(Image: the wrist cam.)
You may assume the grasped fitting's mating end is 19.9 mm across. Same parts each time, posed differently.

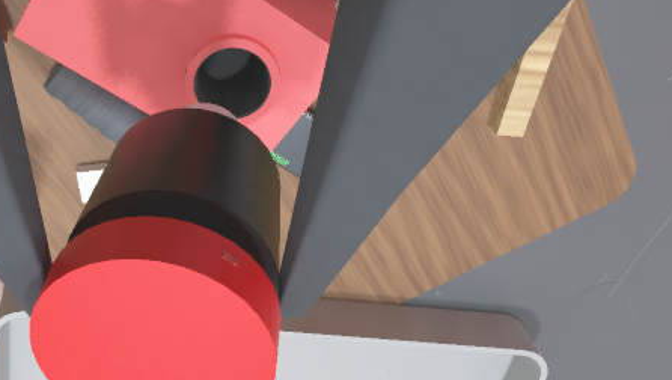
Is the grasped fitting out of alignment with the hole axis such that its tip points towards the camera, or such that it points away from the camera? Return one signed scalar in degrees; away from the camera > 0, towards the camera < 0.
0
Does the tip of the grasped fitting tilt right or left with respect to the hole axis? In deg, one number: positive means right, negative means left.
7
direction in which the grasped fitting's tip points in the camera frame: [0.17, -0.66, 0.73]

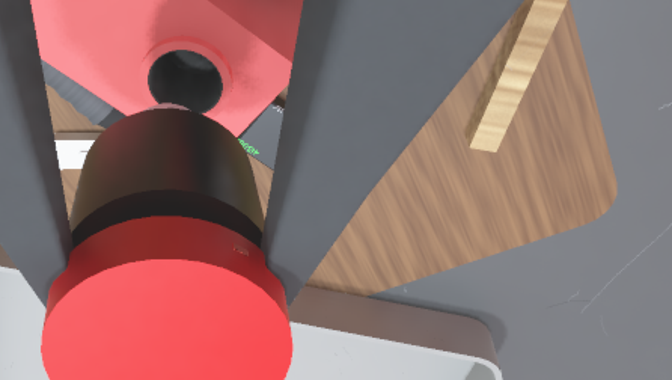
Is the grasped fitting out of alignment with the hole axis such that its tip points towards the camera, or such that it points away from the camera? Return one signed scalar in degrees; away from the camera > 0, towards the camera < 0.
9
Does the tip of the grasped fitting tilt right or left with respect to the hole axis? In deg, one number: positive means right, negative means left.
-9
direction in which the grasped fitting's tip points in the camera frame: [0.00, -0.66, 0.75]

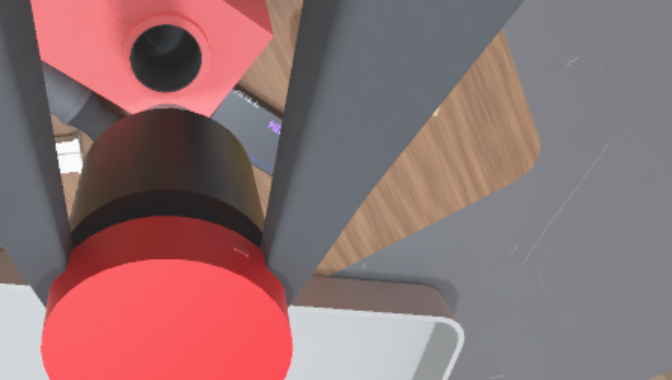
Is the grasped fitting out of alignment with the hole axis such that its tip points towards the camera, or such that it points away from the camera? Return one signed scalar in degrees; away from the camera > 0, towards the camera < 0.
0
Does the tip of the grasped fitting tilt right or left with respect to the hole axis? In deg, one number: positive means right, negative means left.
0
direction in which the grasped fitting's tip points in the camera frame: [0.00, -0.66, 0.75]

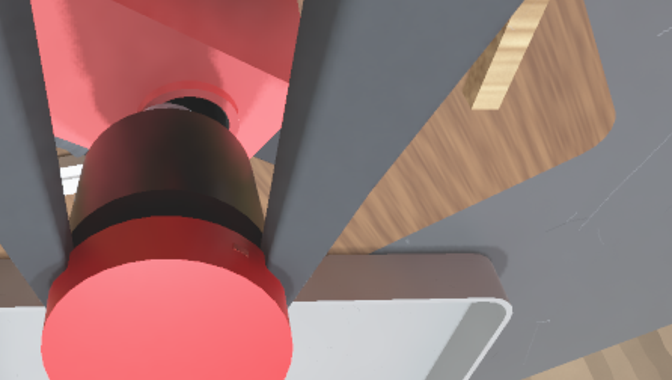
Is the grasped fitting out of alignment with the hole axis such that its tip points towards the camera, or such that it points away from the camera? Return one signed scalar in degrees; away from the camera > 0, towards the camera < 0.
16
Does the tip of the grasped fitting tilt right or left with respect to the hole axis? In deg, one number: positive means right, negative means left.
1
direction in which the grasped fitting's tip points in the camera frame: [0.00, -0.66, 0.75]

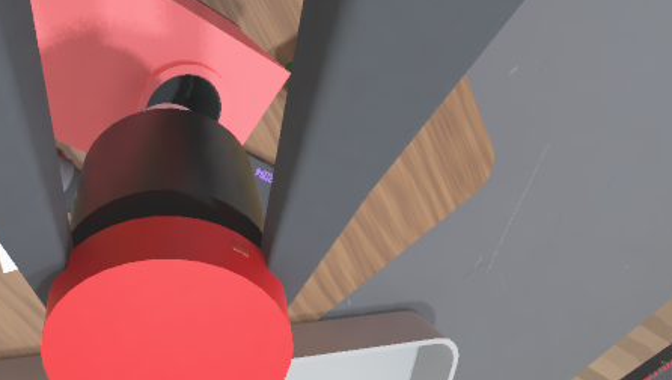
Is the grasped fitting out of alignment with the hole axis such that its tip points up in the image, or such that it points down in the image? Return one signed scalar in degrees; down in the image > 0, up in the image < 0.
-5
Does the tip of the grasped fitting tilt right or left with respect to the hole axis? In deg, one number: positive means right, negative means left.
17
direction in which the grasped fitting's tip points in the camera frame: [0.00, -0.66, 0.75]

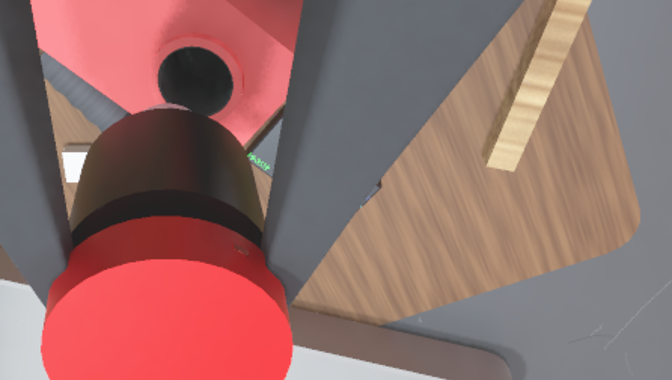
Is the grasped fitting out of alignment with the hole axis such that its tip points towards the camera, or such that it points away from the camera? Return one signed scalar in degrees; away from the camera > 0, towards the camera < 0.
5
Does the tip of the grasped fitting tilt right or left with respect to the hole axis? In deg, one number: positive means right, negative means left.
-12
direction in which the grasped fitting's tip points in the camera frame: [0.00, -0.66, 0.75]

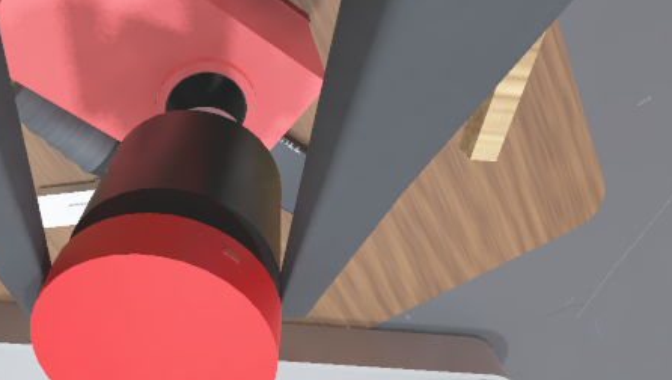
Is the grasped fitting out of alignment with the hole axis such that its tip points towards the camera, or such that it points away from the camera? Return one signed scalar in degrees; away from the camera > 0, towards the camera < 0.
2
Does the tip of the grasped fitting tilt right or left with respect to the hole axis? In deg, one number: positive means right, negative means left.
10
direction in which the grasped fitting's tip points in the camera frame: [0.17, -0.64, 0.75]

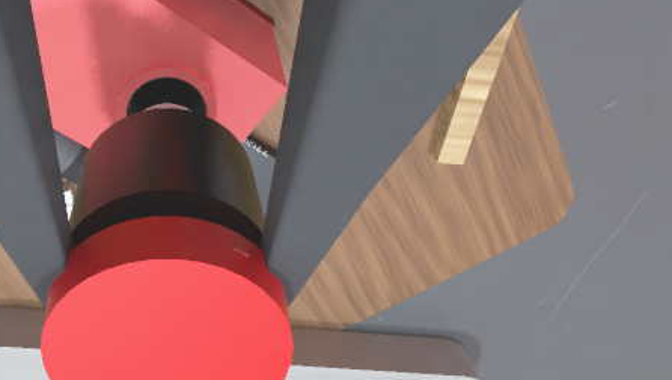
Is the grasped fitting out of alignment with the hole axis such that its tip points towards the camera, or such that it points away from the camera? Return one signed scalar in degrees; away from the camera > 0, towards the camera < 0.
0
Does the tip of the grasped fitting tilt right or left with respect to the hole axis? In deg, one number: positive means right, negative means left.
0
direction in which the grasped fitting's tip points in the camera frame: [0.00, -0.66, 0.75]
